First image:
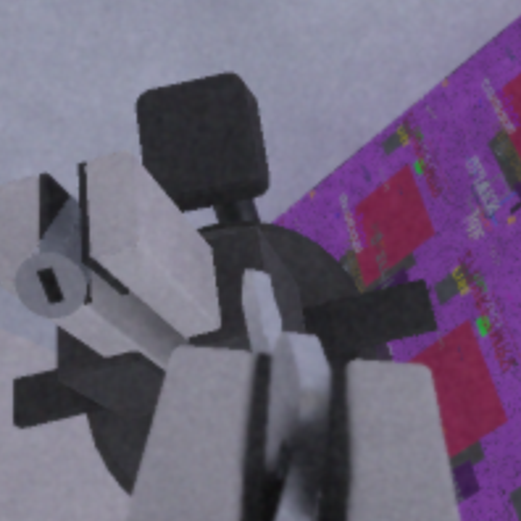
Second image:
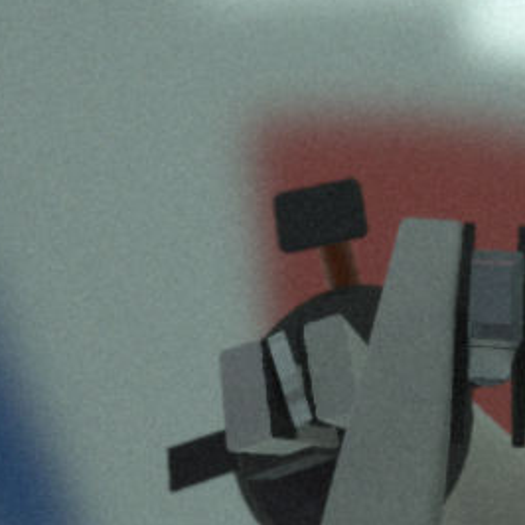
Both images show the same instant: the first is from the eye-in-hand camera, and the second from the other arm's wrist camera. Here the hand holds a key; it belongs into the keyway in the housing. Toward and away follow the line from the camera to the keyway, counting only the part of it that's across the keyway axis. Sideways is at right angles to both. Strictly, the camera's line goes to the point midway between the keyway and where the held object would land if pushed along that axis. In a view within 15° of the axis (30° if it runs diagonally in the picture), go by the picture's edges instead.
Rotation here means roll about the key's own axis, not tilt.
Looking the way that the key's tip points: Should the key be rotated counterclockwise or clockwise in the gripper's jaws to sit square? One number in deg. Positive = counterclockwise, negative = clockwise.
+9.2

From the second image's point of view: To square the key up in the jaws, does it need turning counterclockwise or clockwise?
Clockwise

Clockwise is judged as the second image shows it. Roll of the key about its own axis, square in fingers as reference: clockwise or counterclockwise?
Counterclockwise
